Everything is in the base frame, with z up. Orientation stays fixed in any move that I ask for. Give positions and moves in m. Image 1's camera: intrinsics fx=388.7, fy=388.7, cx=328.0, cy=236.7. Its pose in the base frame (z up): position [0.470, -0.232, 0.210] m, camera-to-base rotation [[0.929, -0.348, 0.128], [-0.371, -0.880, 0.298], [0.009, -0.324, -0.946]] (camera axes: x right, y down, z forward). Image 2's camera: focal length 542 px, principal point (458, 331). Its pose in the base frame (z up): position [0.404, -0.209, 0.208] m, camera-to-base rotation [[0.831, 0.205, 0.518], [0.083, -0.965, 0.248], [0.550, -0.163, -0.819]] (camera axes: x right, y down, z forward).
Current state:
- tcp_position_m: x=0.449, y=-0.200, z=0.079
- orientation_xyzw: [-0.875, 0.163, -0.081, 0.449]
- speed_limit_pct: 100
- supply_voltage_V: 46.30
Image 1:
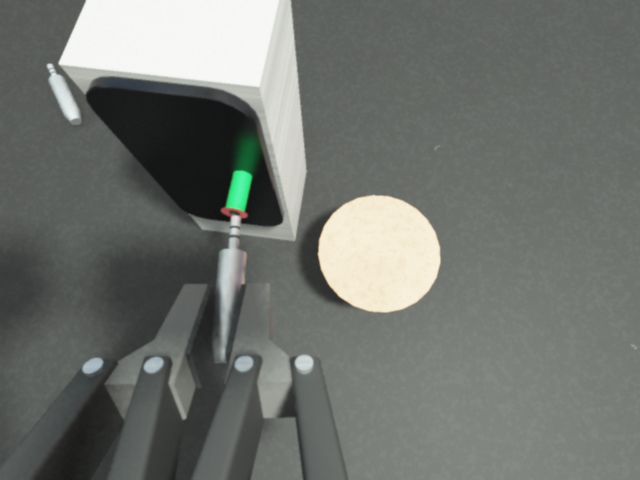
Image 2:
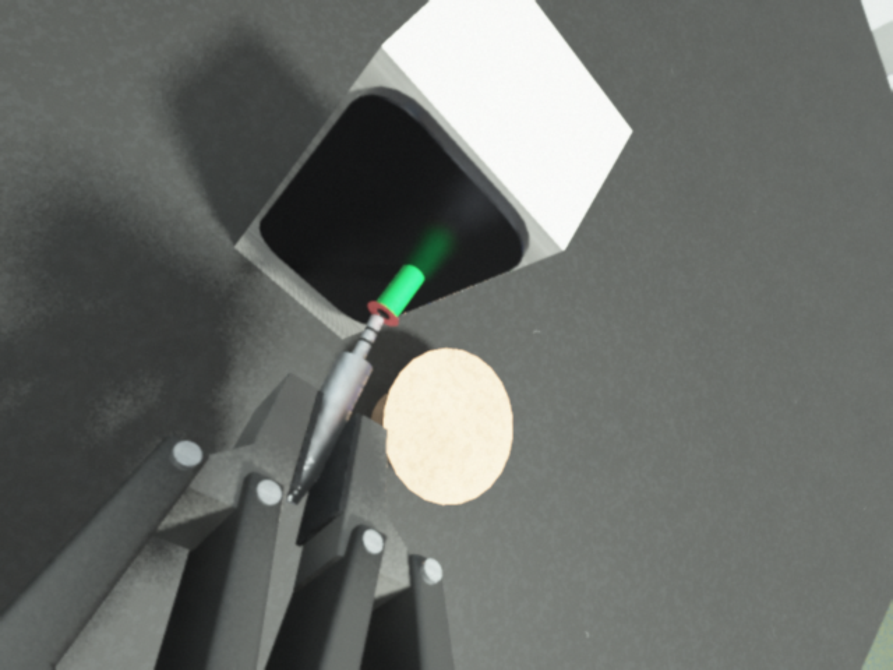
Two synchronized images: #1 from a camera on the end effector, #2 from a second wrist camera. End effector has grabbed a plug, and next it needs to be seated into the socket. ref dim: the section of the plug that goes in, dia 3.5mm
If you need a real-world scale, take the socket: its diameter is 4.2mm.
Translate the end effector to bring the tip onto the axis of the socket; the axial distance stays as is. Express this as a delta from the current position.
x=0.000, y=0.000, z=0.003
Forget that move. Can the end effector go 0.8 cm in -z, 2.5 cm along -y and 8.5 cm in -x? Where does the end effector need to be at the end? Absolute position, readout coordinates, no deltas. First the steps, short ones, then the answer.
Now at x=0.449, y=-0.200, z=0.079
Move by x=-0.085, y=-0.025, z=-0.008
x: 0.449 - 0.085 = 0.364
y: -0.200 - 0.025 = -0.225
z: 0.079 - 0.008 = 0.071
Answer: x=0.364, y=-0.225, z=0.071
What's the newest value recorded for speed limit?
100%
